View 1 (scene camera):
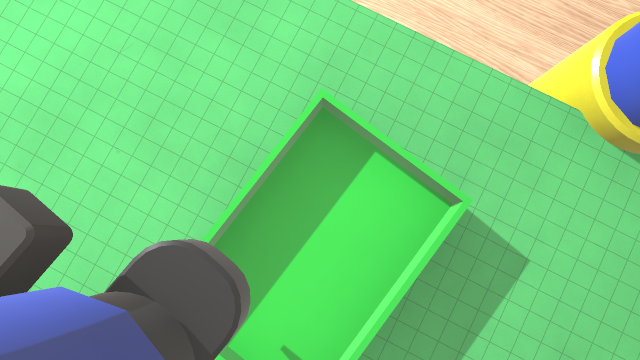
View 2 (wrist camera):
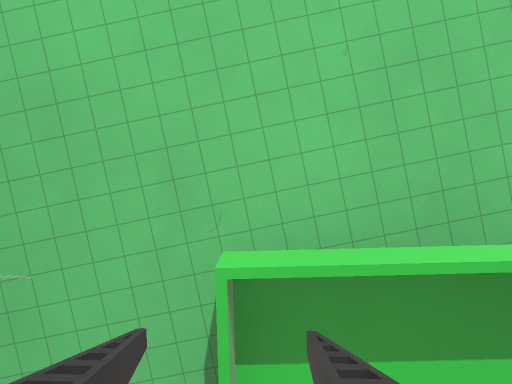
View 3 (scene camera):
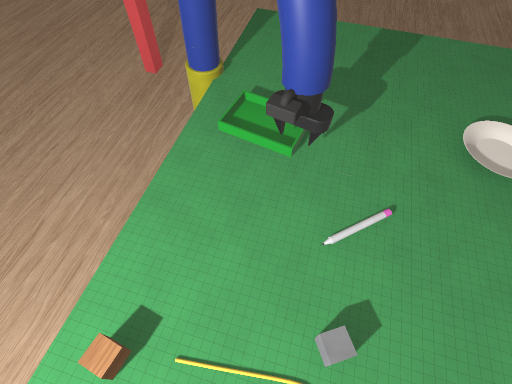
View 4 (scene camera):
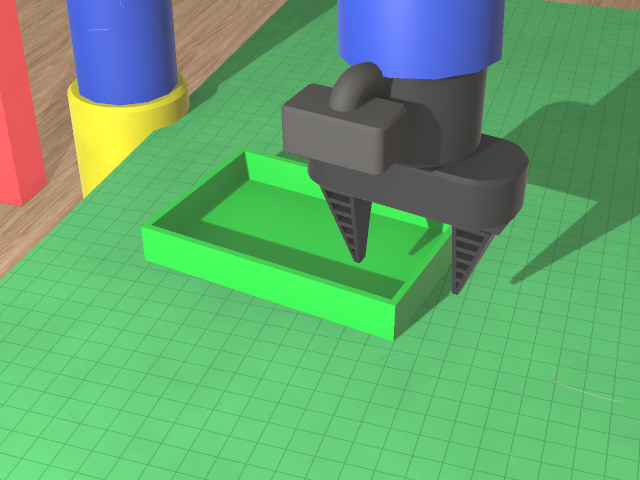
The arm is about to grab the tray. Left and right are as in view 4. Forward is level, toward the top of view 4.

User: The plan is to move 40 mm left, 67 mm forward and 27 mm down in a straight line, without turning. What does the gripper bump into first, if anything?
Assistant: The tray
